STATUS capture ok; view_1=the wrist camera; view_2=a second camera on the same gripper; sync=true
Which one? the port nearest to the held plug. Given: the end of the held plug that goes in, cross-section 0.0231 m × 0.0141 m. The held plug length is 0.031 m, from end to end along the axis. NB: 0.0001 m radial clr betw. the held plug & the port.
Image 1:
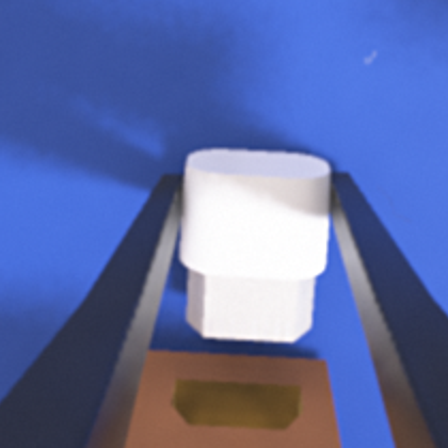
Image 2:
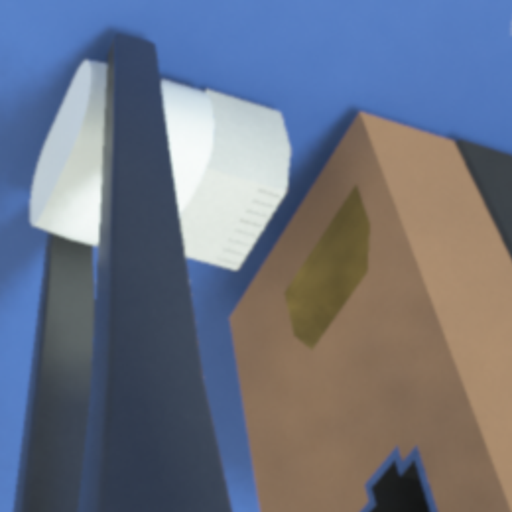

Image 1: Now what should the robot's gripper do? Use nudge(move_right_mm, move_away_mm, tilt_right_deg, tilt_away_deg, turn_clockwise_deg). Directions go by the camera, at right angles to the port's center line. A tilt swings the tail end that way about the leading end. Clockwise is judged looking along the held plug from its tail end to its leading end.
nudge(-1.2, -10.7, 0, 0, 0)

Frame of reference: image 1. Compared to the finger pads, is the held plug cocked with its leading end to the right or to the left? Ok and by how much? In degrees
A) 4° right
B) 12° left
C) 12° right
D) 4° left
D
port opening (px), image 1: x=237, y=403
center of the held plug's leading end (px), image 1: x=248, y=321
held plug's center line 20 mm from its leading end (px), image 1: x=254, y=221
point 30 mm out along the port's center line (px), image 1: x=246, y=246
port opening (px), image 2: x=328, y=274
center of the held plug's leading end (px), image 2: x=255, y=199
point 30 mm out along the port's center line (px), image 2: x=134, y=221
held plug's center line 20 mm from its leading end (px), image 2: x=130, y=163
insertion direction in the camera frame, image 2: [0.93, 0.29, 0.21]
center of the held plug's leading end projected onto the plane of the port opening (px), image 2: x=318, y=217
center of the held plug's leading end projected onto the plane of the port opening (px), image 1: x=245, y=372

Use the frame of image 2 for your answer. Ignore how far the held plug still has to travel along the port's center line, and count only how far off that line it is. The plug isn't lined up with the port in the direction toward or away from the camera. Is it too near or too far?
Too far

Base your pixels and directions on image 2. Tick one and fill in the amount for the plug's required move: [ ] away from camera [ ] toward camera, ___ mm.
Toward camera, 7.5 mm

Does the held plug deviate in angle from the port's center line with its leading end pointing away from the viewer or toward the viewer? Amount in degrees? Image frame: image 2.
0°
